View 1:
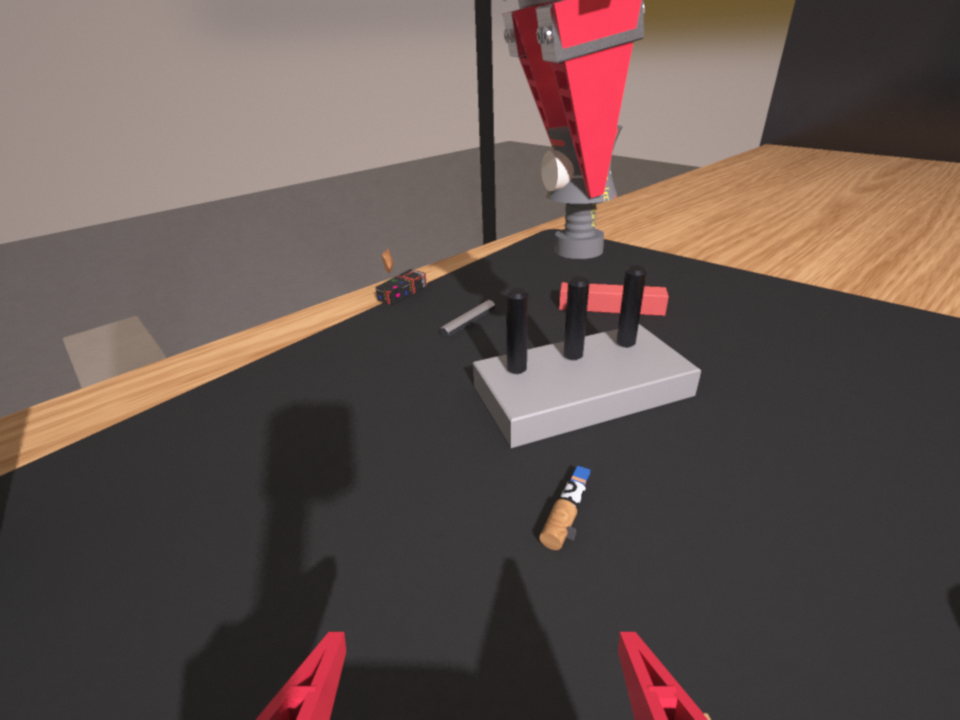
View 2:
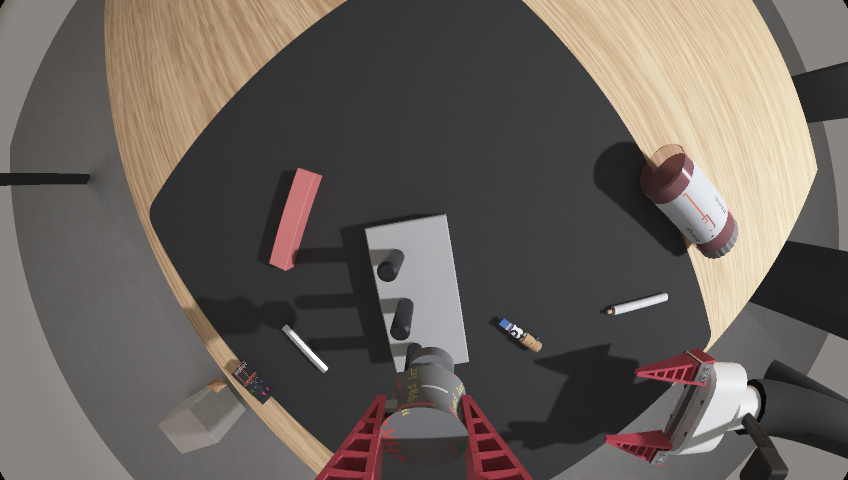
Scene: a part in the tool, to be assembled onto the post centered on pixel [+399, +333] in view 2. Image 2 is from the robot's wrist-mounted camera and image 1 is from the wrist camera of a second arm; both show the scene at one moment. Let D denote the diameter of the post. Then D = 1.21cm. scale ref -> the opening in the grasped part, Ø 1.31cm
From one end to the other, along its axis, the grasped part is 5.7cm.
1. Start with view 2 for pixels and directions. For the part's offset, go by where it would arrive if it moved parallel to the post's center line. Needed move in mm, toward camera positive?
7 mm
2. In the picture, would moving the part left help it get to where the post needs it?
Yes
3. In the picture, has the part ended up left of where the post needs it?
No
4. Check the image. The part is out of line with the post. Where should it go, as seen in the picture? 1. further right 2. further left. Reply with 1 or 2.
2
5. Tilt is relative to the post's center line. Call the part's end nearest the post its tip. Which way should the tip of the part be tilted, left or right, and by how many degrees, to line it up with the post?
Left, 3 degrees
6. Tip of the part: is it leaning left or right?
Right.
